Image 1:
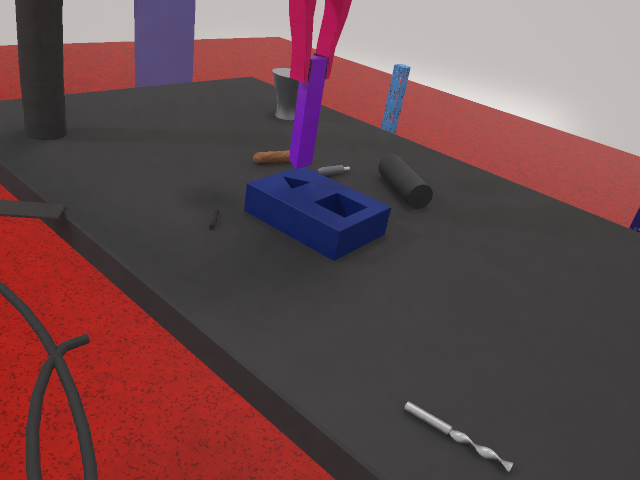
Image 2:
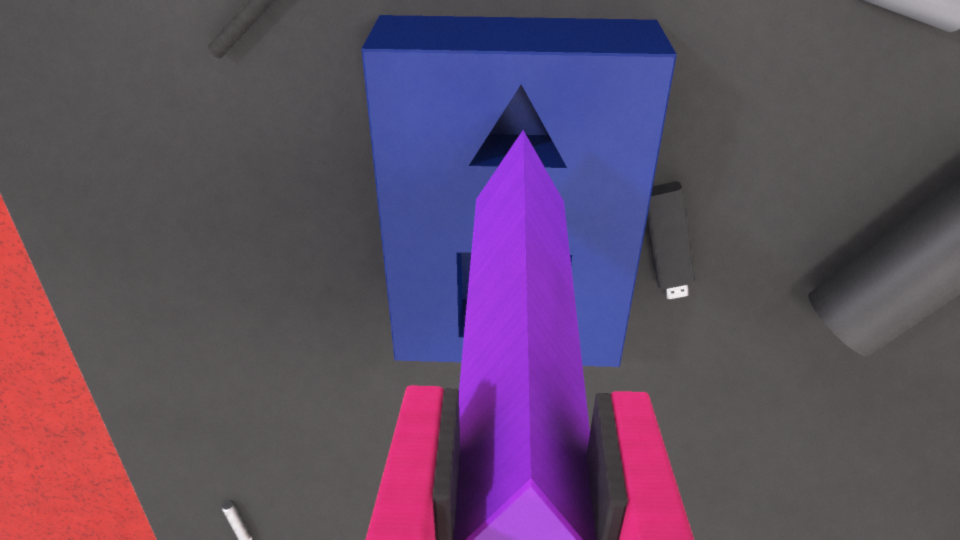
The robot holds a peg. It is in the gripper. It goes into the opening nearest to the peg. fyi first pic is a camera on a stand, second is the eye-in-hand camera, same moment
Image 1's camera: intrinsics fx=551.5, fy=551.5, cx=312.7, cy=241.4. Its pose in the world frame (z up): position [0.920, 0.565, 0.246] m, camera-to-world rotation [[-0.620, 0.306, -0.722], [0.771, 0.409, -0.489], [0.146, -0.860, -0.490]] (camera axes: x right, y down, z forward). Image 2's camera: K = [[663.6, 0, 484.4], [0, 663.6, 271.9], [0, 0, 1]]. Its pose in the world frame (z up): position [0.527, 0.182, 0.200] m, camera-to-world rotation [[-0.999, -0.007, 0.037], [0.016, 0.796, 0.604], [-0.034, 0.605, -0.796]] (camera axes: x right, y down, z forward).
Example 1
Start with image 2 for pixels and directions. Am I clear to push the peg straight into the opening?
Yes. It's lined up and straight, so guide it straight in.
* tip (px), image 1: (298, 164)
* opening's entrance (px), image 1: (295, 182)
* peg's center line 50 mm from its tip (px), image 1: (306, 114)
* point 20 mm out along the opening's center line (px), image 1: (298, 163)
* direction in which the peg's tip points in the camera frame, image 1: [-0.14, 0.86, 0.49]
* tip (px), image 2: (520, 176)
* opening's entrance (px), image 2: (518, 140)
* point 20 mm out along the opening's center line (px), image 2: (519, 175)
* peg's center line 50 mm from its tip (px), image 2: (522, 301)
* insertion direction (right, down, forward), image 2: [0.03, -0.60, 0.80]
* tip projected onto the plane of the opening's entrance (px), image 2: (520, 143)
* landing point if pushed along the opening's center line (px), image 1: (296, 182)
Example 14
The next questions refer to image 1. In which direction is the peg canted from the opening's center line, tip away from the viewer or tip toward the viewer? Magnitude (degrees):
0°
